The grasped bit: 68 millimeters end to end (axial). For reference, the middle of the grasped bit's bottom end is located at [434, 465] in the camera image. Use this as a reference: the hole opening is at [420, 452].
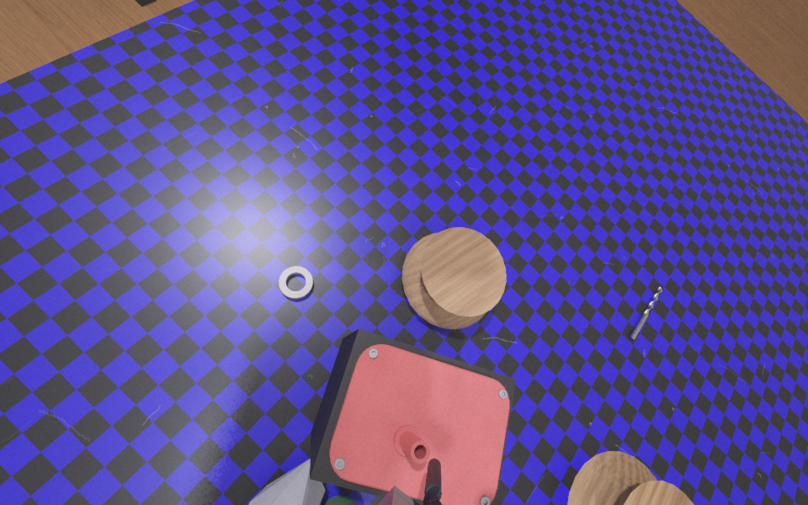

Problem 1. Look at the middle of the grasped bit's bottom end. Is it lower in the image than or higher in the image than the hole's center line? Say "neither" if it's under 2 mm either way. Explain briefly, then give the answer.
Leading end at [434, 465], hole at [420, 452]
Gap along the axis ≈ 15.1 mm
Pushed straight in, it lands at [421, 453]
Its miss has a component of 1.8 px down in the image
Scale that way ≈ 3.02 px/mm
Offset = 1.8 / 3.02 = 0.6 mm
Answer: neither
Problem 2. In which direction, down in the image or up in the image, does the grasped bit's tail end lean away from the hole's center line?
up
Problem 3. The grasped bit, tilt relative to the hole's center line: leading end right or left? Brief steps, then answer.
Leading end at [434, 465]
30 mm back along its center line: [433, 492]
If it were straight, that would be at [473, 500]
The difference has a component of 37.8 px left
At about 3.74 px/mm, that's 37.8 / 3.74 = 10.1 mm
Its tail end leans asin(10.1 / 30) = 20° that way, so its leading end points right
Answer: right
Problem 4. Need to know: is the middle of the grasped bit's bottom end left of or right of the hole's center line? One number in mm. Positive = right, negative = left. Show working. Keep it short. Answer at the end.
Leading end at [434, 465], hole at [420, 452]
Gap along the axis ≈ 15.1 mm
Pushed straight in, it lands at [421, 453]
Its miss has a component of 0.8 px right
Scale that way ≈ 2.57 px/mm
Offset = 0.8 / 2.57 = 0.3 mm
Answer: +0.3
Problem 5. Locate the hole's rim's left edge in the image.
[414, 452]
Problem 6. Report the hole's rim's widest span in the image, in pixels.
14 px
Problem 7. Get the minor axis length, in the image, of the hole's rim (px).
12 px
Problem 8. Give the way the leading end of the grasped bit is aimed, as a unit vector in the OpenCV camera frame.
[0.09, 0.35, 0.93]
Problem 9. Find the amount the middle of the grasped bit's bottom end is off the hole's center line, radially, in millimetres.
0.7 mm
